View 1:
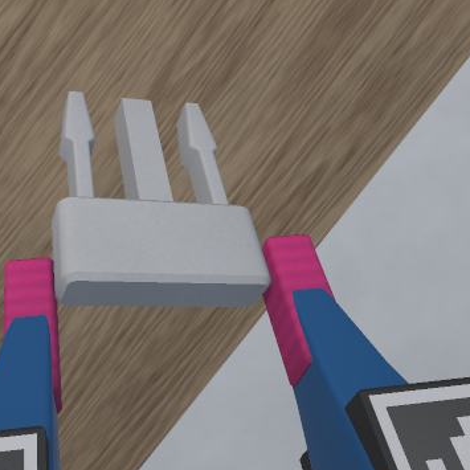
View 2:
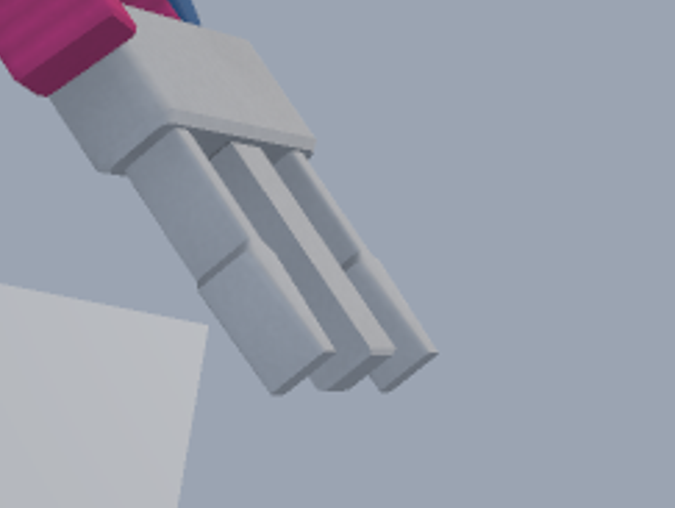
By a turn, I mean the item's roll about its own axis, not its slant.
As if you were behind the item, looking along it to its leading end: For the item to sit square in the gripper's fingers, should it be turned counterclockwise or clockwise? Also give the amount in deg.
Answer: 13 deg counterclockwise
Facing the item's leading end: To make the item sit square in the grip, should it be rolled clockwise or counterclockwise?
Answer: clockwise
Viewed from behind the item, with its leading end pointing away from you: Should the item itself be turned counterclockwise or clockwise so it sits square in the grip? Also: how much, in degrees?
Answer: 13 deg counterclockwise
